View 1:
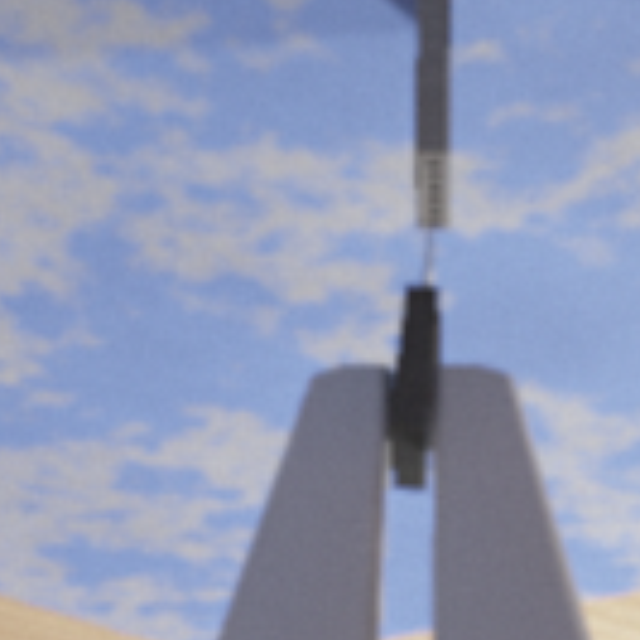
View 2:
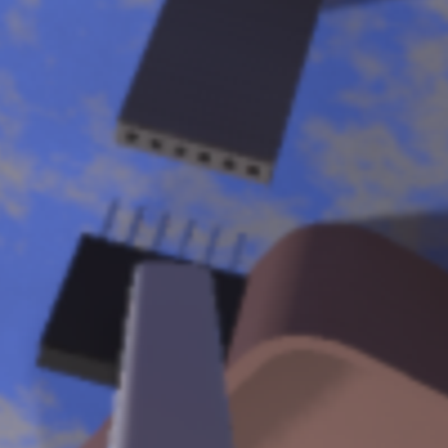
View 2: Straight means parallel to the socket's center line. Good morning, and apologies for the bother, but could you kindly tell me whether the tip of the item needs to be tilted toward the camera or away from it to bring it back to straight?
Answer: Toward

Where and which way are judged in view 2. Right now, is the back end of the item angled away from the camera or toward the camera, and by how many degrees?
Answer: Toward the camera, 6 degrees

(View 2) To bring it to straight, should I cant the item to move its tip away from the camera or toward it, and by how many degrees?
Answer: Tip toward the camera, 6°

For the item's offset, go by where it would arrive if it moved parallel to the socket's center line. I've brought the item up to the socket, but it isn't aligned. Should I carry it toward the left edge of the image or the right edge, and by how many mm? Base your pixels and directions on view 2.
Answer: The left edge, 1 mm

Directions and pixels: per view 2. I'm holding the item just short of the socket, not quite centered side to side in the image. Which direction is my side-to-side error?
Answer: Rightward.
